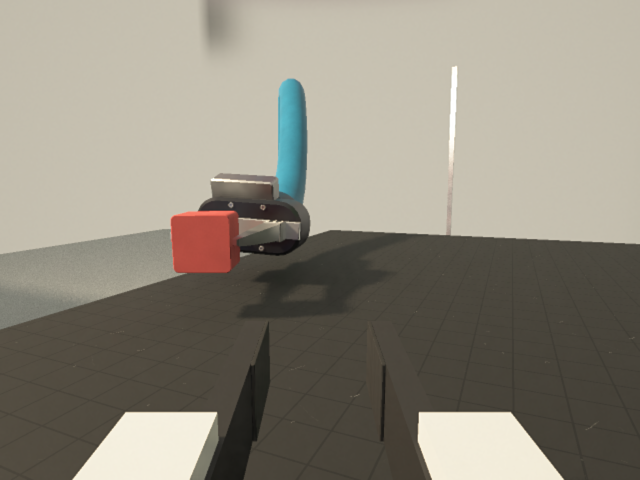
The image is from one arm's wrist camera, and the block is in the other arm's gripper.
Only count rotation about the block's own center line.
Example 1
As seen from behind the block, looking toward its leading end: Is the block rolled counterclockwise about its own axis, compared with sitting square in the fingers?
no
